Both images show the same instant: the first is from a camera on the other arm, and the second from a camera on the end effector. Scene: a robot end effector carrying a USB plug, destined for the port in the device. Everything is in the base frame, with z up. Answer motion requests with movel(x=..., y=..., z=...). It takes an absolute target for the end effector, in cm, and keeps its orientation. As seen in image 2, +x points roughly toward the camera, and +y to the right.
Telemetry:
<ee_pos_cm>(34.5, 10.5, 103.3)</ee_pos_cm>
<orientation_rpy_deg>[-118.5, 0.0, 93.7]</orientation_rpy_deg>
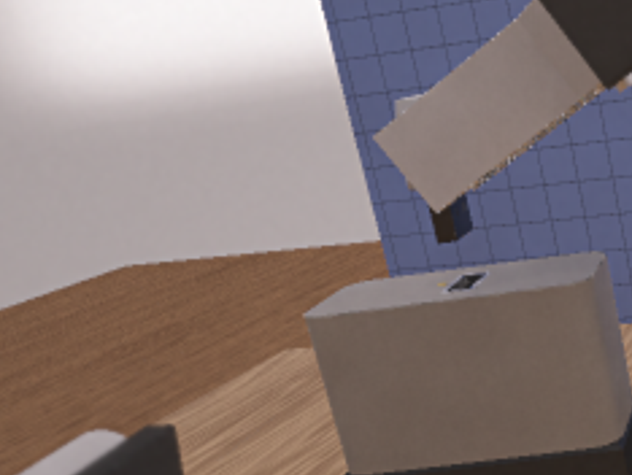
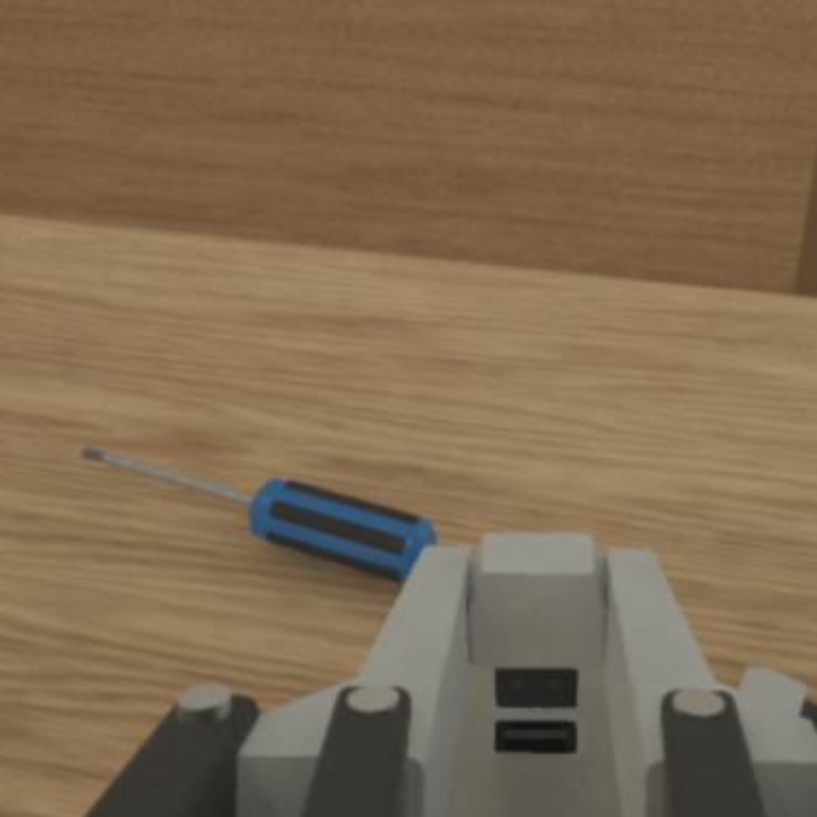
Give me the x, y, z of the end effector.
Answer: (34.5, 10.5, 103.3)

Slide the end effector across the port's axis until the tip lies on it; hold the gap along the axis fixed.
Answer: movel(x=34.5, y=10.5, z=103.3)

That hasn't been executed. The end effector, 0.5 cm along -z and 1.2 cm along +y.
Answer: movel(x=34.5, y=11.7, z=102.8)
